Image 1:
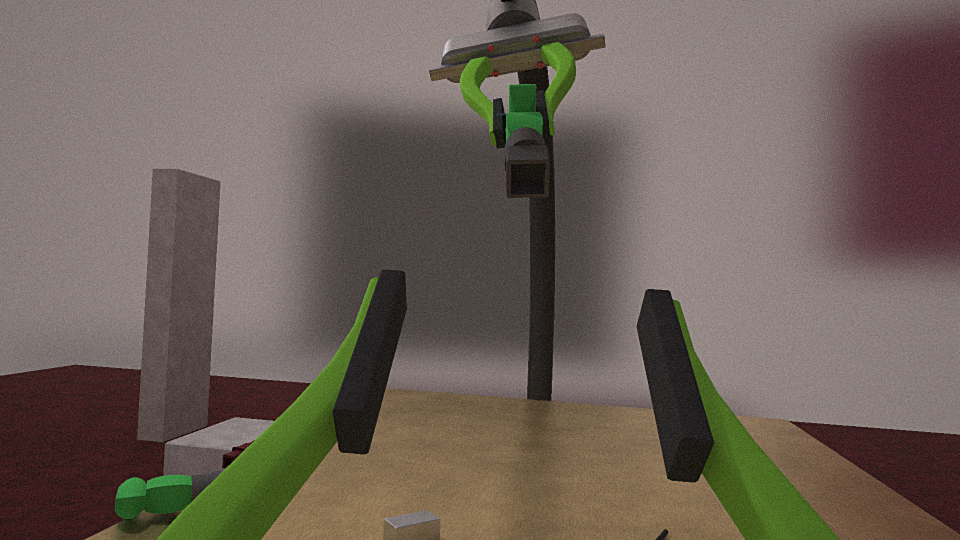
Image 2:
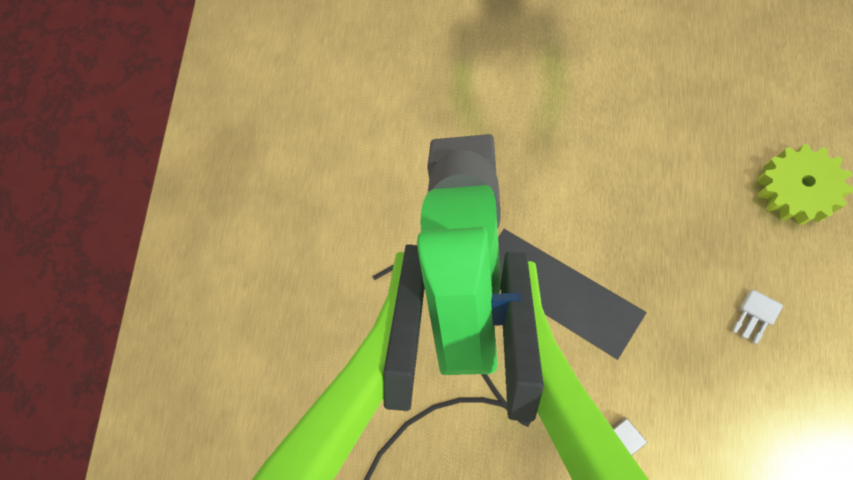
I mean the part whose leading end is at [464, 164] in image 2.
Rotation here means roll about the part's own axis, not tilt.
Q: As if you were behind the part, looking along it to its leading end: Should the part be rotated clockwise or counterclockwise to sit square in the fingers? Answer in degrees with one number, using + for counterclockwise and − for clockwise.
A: -10
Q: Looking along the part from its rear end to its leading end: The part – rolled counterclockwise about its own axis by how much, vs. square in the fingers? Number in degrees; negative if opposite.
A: 10
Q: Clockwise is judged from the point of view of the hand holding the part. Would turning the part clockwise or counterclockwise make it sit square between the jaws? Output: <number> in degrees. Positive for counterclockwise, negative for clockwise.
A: -10
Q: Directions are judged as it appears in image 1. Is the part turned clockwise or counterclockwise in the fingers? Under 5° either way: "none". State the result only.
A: clockwise
